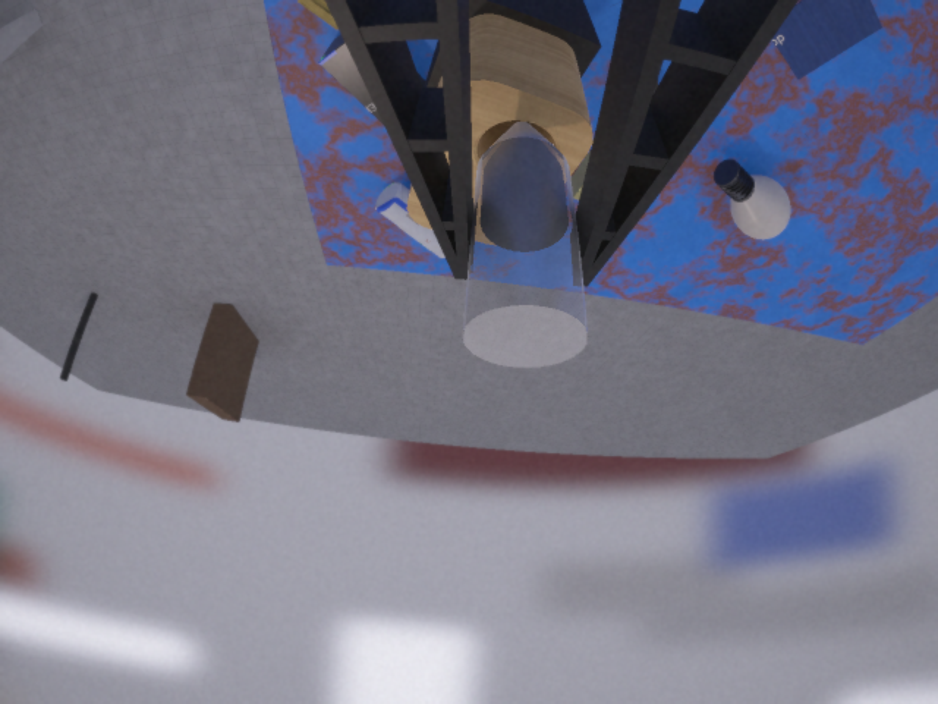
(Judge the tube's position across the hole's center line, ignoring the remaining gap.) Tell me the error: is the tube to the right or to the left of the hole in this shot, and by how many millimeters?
To the right, 1.6 millimeters

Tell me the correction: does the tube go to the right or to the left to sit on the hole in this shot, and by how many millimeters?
To the left, 1.6 millimeters

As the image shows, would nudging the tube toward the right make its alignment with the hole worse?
Yes

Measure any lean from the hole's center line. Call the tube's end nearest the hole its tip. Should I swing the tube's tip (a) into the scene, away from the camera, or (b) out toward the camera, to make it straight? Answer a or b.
b

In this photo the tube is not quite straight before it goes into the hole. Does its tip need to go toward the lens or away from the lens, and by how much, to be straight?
Toward the lens, 3°

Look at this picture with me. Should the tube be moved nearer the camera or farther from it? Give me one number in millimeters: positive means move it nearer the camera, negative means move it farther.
-11.4 mm

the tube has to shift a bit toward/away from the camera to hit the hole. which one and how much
away, 11.4 mm

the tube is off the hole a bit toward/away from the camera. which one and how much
toward, 11.4 mm
